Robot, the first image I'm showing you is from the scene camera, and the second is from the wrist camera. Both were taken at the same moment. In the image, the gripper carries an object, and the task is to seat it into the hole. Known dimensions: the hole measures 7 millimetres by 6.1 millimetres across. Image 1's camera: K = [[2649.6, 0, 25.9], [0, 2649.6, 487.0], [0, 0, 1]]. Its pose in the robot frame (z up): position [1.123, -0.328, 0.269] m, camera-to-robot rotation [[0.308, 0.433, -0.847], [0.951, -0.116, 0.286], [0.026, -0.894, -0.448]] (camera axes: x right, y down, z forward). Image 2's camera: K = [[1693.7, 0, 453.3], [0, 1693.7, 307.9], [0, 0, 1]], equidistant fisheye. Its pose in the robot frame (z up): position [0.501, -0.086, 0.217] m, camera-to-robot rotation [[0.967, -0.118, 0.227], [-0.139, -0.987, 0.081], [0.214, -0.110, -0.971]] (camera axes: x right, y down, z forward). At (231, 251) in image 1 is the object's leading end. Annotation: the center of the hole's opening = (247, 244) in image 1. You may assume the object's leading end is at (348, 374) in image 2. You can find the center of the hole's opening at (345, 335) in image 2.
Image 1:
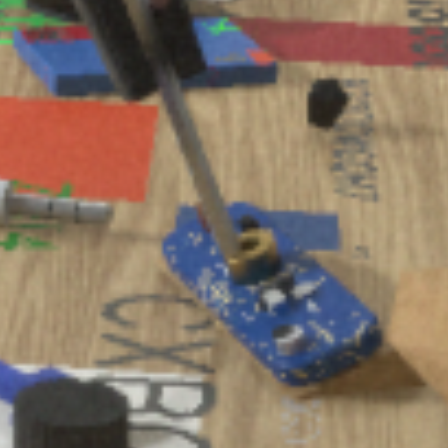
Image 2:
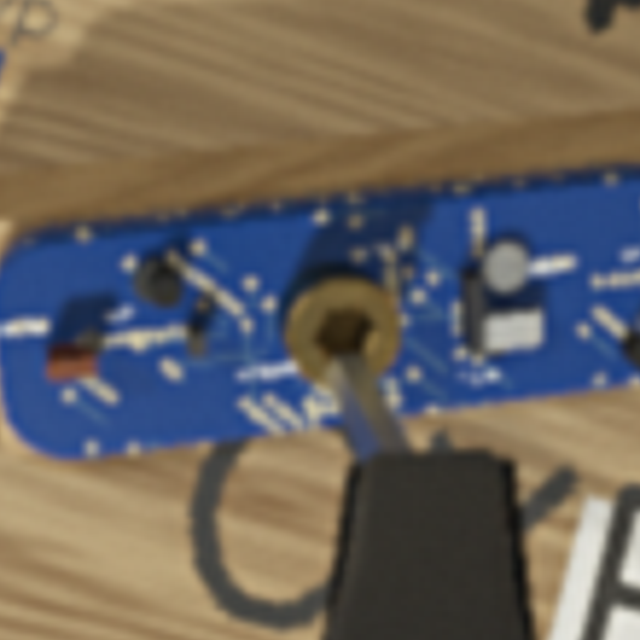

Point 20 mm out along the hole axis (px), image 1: (225, 178)
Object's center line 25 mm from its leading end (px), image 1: (199, 169)
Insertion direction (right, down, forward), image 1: [0.33, 0.79, 0.52]
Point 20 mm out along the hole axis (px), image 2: (381, 388)
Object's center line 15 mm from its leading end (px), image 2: (370, 418)
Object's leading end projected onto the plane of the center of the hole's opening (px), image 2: (347, 374)
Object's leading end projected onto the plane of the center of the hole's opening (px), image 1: (231, 252)
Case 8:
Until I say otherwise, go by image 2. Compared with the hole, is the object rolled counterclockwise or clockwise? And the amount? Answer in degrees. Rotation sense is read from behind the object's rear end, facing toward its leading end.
Hard to tell from this view: somewhere between 20 deg clockwise and 8 deg counterclockwise. I'd look again from closer, or from another side.
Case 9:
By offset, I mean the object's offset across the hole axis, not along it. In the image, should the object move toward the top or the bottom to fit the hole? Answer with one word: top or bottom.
top
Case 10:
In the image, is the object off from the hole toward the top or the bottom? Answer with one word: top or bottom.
bottom
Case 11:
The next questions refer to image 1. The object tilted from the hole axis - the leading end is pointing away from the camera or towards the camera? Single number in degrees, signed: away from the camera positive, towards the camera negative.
-1
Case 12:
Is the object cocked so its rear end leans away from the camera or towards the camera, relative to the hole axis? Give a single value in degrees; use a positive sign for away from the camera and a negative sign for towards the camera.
1
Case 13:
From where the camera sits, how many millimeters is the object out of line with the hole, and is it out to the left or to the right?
5 mm, to the left
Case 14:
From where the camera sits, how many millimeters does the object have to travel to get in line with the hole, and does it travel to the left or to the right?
5 mm, to the right
